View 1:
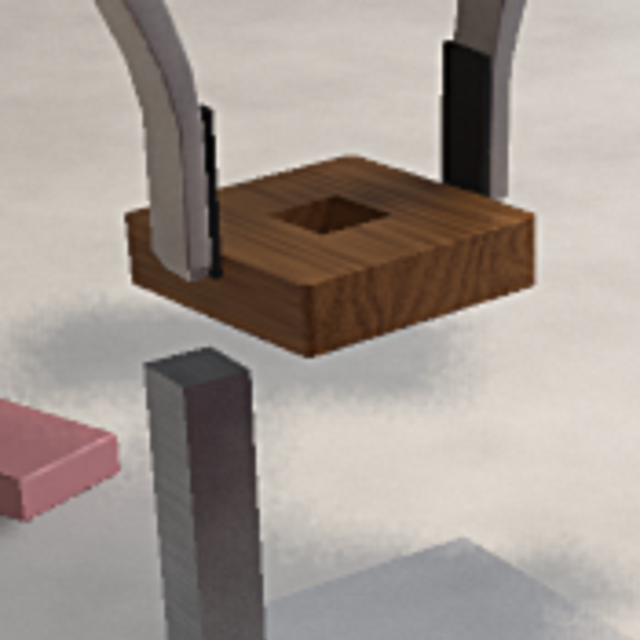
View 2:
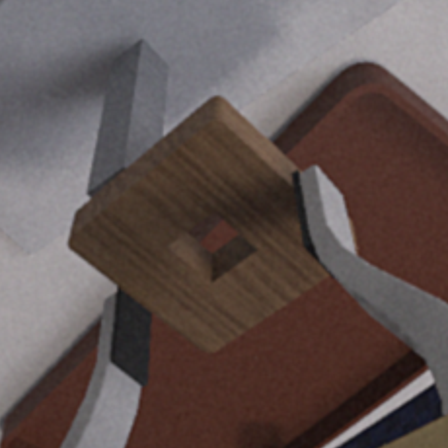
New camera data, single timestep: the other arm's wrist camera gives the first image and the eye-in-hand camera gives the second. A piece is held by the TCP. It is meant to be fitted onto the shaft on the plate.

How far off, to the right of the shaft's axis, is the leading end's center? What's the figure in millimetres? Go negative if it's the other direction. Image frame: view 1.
18
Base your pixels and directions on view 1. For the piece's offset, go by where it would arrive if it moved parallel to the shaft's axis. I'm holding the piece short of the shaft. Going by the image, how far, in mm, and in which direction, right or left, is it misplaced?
18 mm, right
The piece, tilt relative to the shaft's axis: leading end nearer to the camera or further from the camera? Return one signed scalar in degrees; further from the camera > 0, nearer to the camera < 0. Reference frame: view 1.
-1
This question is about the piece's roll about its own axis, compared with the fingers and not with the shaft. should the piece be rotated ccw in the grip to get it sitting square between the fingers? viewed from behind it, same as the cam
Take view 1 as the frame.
no
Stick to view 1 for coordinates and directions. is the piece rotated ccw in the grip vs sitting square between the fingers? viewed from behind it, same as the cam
yes
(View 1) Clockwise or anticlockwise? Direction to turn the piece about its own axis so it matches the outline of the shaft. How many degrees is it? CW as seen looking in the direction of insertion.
clockwise, 5°
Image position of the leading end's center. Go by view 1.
(333, 284)
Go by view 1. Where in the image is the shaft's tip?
(196, 366)
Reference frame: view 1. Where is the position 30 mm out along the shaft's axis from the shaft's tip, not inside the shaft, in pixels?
(180, 131)
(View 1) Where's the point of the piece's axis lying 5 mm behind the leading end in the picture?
(330, 245)
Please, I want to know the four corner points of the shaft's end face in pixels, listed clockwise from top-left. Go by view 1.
(143, 363), (210, 345), (250, 370), (183, 388)
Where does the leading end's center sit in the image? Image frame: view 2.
(213, 219)
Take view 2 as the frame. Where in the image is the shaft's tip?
(122, 196)
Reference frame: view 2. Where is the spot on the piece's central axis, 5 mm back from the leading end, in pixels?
(212, 235)
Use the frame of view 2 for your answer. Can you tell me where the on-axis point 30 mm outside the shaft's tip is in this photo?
(108, 298)
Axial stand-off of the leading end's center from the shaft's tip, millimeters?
11 mm
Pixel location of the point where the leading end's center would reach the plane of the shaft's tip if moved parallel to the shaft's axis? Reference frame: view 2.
(212, 187)
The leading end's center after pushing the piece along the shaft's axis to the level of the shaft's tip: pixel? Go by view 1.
(335, 362)
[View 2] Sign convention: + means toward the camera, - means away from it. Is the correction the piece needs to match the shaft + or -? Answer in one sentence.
The correction is -.
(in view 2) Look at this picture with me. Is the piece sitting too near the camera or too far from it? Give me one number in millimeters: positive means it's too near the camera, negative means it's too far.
+4 mm
